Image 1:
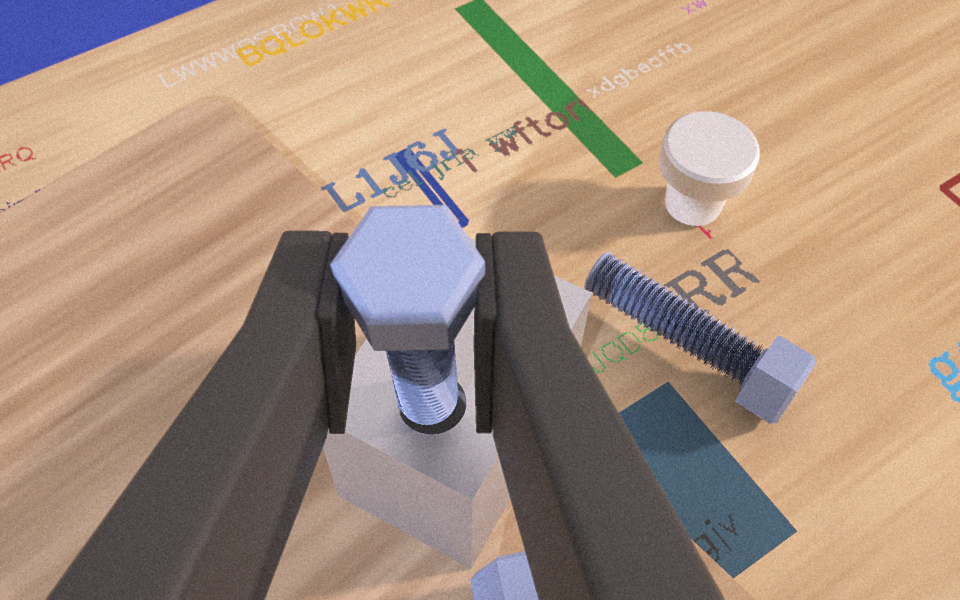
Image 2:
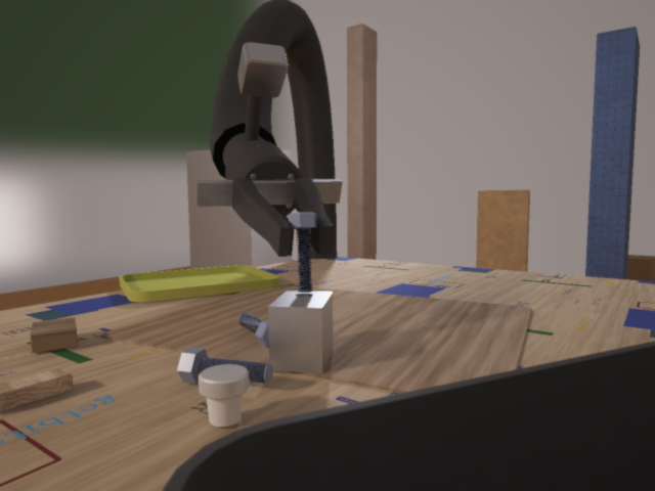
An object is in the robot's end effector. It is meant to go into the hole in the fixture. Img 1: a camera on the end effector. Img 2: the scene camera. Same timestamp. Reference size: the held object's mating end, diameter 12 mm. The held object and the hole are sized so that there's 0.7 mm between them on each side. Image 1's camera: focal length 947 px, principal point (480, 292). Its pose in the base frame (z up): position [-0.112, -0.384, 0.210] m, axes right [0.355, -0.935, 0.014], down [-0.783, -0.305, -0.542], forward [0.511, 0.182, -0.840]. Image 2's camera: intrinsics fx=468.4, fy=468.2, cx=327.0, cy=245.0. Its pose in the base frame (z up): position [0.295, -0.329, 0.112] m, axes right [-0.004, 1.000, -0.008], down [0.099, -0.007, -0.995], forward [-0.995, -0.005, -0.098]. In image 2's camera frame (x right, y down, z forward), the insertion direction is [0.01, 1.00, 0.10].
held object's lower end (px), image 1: (427, 396)
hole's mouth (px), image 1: (432, 402)
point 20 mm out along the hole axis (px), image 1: (428, 352)
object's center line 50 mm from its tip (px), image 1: (410, 281)
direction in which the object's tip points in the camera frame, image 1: [0.00, 0.43, 0.90]
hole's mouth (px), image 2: (304, 294)
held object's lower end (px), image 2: (305, 292)
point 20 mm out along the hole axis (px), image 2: (304, 267)
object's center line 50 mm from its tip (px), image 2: (303, 223)
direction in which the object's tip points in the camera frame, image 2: [0.04, 1.00, -0.02]
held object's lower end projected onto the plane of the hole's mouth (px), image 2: (305, 294)
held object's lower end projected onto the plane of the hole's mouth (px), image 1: (428, 401)
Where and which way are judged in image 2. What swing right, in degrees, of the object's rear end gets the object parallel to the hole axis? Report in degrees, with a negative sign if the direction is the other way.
1.4
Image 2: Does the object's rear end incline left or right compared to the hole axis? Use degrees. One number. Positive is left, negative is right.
1.4
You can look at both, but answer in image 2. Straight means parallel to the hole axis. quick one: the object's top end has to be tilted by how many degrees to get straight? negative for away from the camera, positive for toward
+7.1°
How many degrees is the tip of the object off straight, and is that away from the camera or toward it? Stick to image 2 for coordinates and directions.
7.1°, toward the camera
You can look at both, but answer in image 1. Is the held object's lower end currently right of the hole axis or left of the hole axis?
left
